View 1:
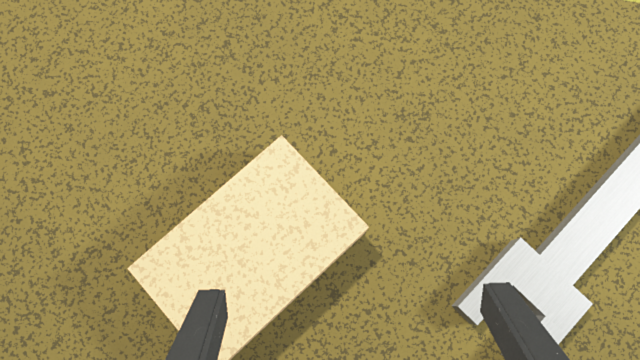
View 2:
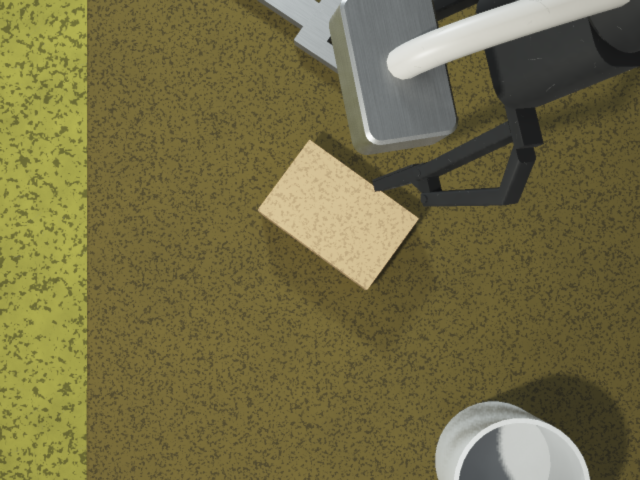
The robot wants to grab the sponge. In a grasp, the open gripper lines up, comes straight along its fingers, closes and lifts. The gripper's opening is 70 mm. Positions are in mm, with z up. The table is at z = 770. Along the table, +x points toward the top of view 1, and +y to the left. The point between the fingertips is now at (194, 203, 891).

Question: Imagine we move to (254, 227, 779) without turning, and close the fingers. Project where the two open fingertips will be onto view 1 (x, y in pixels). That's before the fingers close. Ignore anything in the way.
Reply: (224, 182) and (357, 179)

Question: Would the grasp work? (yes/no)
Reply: no

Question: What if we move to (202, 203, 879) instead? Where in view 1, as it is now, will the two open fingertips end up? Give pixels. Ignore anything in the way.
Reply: (234, 276) and (467, 271)

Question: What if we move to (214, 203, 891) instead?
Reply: (228, 232) and (474, 226)
